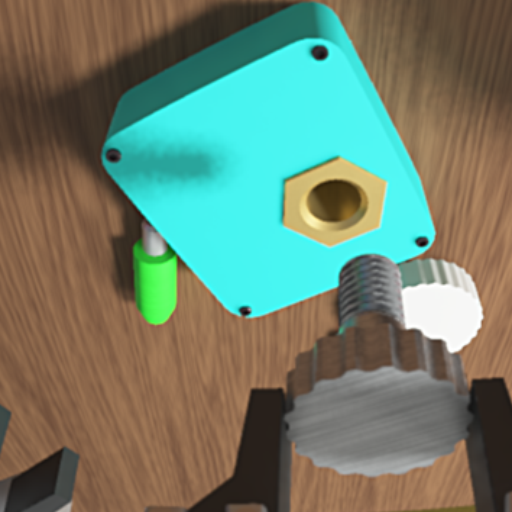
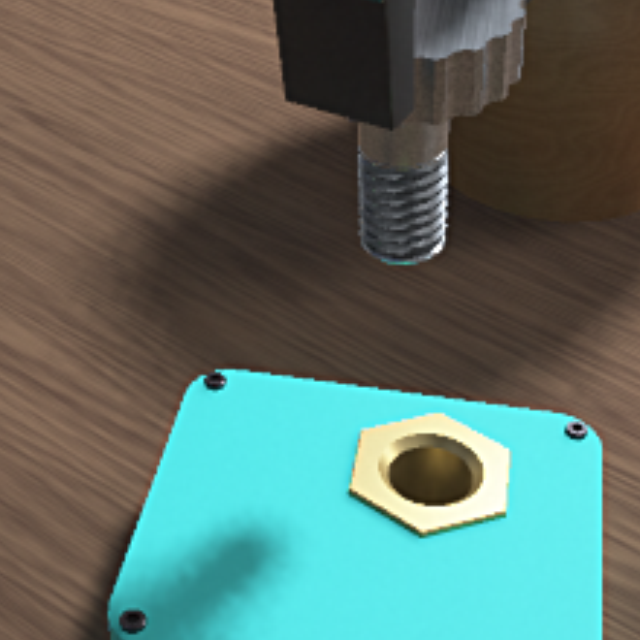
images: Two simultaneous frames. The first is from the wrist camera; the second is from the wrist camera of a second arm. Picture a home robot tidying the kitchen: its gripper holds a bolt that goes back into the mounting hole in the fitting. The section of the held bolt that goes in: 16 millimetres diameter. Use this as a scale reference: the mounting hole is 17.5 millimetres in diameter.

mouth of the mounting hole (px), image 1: x=334, y=205
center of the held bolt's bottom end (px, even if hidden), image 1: x=368, y=275
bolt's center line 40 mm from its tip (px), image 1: x=377, y=406
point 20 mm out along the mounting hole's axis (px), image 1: x=339, y=249
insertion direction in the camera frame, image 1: [-0.09, -0.69, 0.72]
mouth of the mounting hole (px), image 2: x=431, y=468
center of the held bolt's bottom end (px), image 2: x=402, y=241
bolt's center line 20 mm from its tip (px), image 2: x=403, y=145
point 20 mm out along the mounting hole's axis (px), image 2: x=442, y=393
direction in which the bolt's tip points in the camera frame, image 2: [0.04, 0.70, 0.71]
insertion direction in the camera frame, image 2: [-0.04, 0.72, 0.69]
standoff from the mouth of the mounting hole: 45.6 mm
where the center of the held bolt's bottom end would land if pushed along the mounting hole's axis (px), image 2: x=383, y=425
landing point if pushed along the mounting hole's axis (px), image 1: x=351, y=166

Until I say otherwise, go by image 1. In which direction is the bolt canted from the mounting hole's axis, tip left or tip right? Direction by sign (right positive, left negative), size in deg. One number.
4

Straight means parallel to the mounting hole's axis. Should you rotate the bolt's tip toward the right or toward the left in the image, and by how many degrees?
Toward the left, 4°

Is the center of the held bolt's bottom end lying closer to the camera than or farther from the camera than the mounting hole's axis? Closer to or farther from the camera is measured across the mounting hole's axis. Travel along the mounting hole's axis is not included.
closer

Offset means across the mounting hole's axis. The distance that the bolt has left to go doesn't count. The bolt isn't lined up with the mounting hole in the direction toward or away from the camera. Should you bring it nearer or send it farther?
Farther

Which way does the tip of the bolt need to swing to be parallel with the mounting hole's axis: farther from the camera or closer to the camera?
closer

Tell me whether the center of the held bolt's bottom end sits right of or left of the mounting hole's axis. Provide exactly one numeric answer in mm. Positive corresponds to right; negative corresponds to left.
6.8

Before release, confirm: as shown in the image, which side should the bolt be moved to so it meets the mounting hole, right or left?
Left
